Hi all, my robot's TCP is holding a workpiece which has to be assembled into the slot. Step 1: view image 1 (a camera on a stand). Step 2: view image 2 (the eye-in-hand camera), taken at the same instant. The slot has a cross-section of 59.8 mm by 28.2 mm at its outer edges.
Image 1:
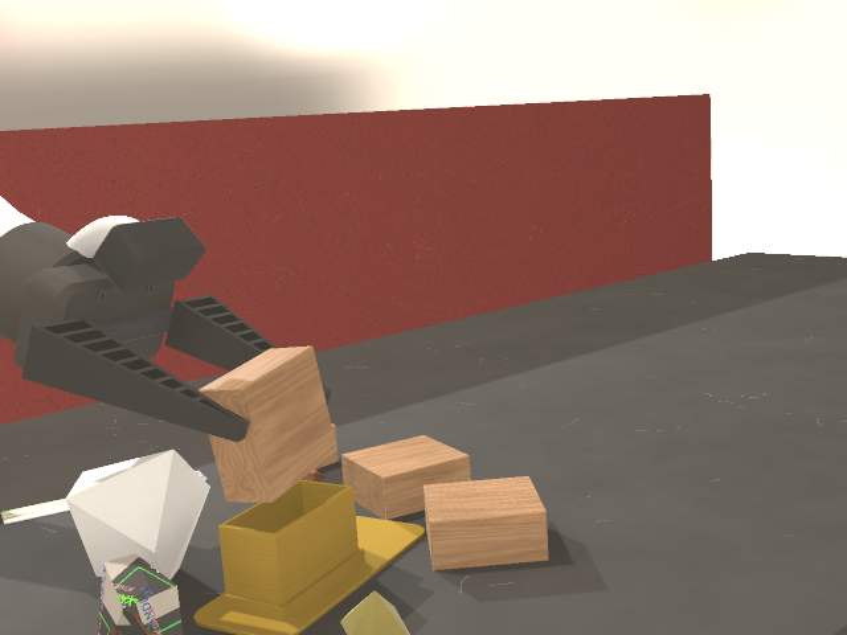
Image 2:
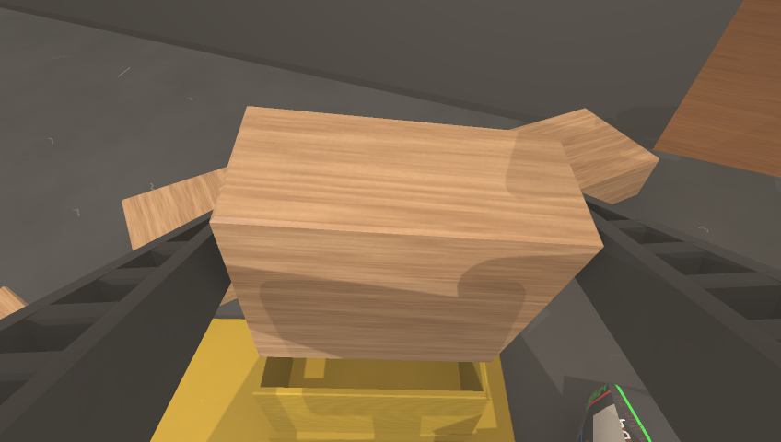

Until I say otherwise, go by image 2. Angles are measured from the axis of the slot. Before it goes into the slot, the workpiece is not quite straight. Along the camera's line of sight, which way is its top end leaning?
Toward the camera
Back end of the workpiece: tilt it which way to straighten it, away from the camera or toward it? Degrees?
Away from the camera, 6°
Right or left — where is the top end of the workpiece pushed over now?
It is pushed over to the right.
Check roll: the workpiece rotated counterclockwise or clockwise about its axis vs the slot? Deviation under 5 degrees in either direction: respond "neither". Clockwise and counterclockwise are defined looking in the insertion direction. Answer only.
neither
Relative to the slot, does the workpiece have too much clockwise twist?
No.
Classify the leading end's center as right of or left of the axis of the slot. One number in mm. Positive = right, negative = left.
1
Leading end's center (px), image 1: (284, 475)
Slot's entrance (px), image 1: (288, 504)
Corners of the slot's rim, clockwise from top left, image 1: (223, 524), (300, 480), (348, 487), (274, 532)
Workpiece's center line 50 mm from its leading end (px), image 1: (259, 374)
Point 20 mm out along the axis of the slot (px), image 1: (284, 464)
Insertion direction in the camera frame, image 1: [0.07, 0.98, 0.18]
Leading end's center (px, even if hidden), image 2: (378, 312)
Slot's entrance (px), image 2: (374, 340)
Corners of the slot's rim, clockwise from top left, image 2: (280, 296), (470, 300), (483, 391), (260, 386)
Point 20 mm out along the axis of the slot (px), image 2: (373, 303)
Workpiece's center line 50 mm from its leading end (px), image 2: (409, 184)
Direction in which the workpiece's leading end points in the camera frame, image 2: [-0.13, 0.61, 0.78]
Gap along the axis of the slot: 15 mm
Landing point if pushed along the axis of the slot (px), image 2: (378, 339)
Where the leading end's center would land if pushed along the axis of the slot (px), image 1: (287, 506)
